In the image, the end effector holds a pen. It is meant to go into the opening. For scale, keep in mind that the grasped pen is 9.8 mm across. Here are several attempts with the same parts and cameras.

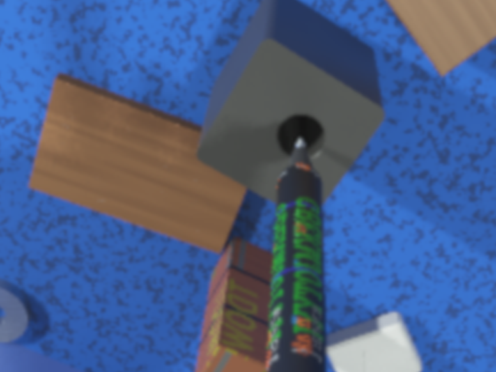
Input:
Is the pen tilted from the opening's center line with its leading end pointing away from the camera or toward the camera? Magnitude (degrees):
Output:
0°
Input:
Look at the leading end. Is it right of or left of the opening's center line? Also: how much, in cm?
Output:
0.02 cm left
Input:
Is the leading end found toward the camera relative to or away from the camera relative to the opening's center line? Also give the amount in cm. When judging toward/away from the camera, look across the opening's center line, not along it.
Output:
0.03 cm toward
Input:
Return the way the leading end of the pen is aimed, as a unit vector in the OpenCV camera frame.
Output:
[0.00, -0.60, 0.80]

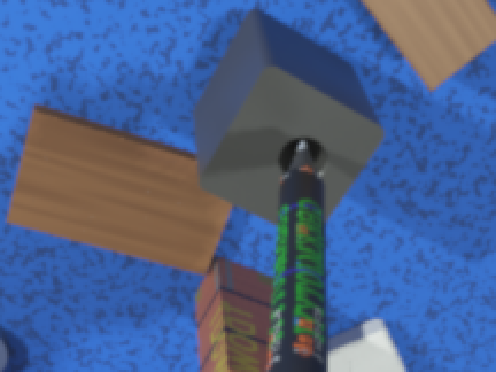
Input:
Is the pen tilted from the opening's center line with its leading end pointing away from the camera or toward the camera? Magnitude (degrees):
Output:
3° away
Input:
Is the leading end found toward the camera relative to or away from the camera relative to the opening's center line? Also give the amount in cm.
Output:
0.46 cm toward
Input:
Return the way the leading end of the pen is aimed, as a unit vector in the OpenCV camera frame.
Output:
[0.00, -0.60, 0.80]

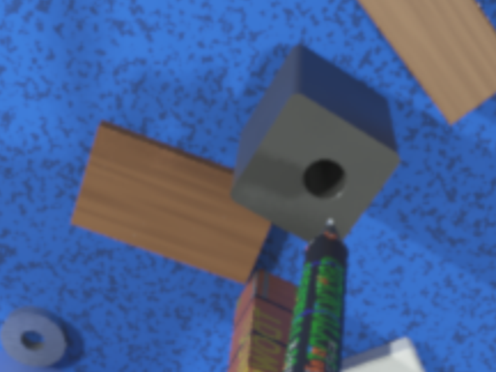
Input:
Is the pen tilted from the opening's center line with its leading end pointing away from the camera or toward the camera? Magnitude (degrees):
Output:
8° away
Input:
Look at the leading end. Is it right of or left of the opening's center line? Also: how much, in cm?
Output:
0.12 cm right
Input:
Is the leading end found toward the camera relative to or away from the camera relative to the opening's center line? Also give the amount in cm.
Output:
0.18 cm away
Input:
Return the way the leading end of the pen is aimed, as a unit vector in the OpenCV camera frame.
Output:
[0.06, -0.45, 0.89]

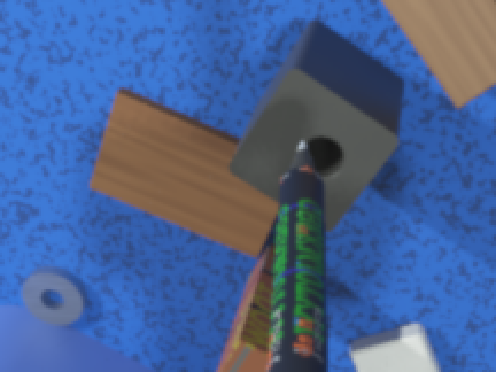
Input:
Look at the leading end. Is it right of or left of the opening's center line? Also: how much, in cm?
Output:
0.57 cm left
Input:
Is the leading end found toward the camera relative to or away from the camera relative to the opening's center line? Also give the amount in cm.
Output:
1.22 cm toward
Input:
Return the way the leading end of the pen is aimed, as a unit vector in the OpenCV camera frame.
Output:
[0.00, -0.60, 0.80]

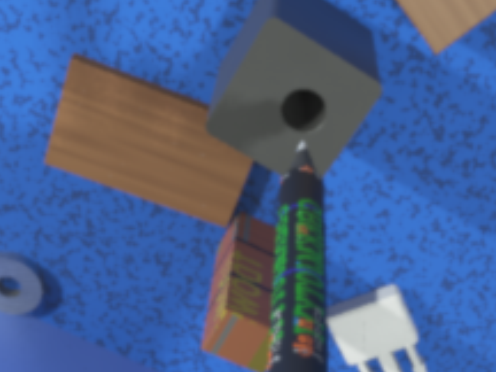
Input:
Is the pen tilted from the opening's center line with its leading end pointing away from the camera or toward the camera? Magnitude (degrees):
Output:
0°
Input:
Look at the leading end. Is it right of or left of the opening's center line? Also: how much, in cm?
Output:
0.00 cm
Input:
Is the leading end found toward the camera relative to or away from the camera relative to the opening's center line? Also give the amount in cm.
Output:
0.00 cm
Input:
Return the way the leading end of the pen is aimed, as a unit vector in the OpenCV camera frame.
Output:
[0.00, -0.60, 0.80]

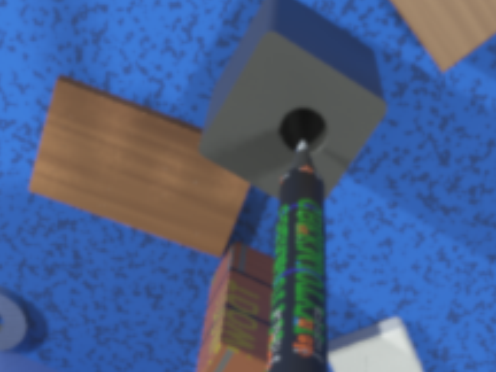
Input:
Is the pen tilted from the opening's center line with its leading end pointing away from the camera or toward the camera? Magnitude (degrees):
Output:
2° toward
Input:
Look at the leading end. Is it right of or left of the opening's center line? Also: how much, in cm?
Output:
0.01 cm left
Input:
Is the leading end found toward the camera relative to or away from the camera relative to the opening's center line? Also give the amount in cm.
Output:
0.17 cm away
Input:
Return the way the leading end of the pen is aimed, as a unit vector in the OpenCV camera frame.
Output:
[0.00, -0.60, 0.80]

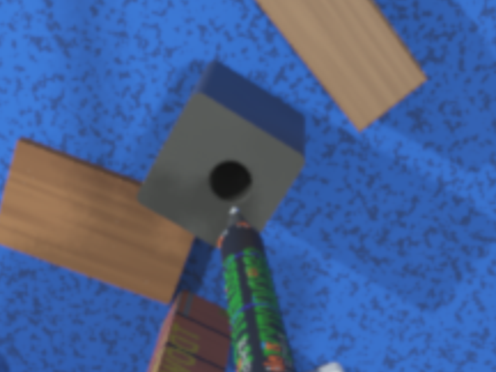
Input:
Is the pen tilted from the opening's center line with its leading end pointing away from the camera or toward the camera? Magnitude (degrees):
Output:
2° away
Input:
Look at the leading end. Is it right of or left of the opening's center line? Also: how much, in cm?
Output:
0.25 cm right
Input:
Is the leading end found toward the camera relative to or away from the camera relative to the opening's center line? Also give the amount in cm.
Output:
0.07 cm toward
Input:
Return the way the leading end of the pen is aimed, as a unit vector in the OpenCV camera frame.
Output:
[-0.14, -0.47, 0.87]

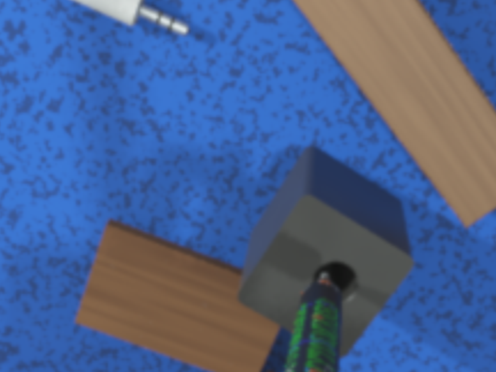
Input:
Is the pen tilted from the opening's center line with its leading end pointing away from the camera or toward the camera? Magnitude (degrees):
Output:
9° away
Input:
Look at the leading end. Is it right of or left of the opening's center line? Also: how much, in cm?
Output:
0.28 cm left
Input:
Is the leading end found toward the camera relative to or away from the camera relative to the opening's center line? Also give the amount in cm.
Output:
0.26 cm toward
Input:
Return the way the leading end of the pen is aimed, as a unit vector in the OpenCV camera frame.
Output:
[0.05, -0.34, 0.94]
